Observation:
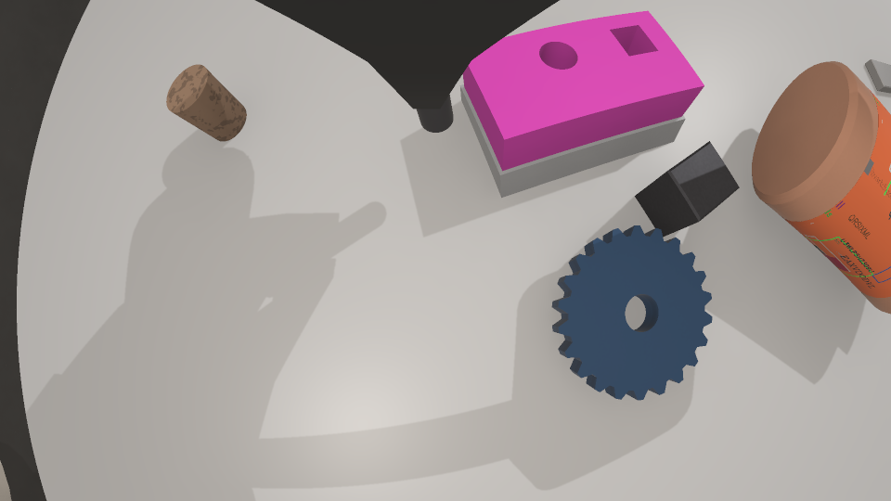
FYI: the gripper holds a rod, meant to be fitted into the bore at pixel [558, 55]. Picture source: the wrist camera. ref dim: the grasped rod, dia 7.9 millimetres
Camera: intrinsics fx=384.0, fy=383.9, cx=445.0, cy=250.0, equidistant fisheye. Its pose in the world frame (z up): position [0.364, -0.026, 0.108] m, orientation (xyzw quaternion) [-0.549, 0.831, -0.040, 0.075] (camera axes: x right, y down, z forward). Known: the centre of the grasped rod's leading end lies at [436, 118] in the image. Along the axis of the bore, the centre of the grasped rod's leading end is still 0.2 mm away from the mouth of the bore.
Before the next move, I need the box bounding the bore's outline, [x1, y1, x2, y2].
[539, 41, 577, 69]
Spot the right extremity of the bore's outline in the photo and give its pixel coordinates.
[577, 56]
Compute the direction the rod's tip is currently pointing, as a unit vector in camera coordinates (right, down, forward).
[0.11, 0.23, 0.97]
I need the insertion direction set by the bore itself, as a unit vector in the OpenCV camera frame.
[0.11, 0.23, 0.97]
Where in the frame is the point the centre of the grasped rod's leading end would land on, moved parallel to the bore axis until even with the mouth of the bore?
[436, 119]
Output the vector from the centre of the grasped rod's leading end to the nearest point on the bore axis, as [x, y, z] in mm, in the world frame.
[6.1, -36.5, -0.8]
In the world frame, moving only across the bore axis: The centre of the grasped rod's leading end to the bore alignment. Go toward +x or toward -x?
+x
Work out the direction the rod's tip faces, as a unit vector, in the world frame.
[-0.09, 0.01, -1.00]
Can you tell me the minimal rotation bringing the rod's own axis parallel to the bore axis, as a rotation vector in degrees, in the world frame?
[0, 0, 0]
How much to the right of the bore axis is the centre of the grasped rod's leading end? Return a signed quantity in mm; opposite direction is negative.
-30
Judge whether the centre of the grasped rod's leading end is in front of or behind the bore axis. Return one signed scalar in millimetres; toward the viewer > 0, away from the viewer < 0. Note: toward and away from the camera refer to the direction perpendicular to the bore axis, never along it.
22
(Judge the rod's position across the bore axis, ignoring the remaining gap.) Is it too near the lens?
Yes
